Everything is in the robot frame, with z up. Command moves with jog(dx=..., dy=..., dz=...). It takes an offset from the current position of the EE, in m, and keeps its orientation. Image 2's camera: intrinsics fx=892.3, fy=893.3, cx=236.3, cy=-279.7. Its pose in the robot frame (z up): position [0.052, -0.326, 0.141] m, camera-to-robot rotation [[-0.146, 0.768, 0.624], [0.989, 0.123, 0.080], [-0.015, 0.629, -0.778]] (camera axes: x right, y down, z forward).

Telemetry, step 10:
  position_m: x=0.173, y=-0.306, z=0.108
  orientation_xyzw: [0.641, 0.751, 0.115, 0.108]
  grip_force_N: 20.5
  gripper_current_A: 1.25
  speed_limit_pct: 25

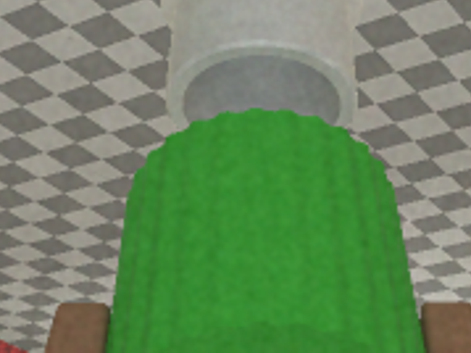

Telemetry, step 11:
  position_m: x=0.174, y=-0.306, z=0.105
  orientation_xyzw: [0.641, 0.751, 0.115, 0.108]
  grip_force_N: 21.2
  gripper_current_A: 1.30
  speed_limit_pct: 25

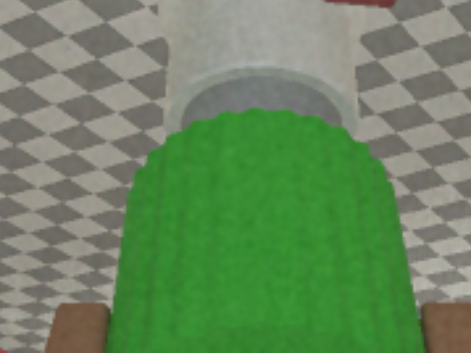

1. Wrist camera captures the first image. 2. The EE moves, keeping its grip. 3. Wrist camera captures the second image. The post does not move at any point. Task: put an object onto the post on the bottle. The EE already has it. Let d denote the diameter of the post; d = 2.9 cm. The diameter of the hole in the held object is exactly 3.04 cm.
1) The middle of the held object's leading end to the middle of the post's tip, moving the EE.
jog(dx=0.001, dy=0.000, dz=-0.012)
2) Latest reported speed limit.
25%
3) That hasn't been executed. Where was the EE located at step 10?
x=0.173, y=-0.306, z=0.108
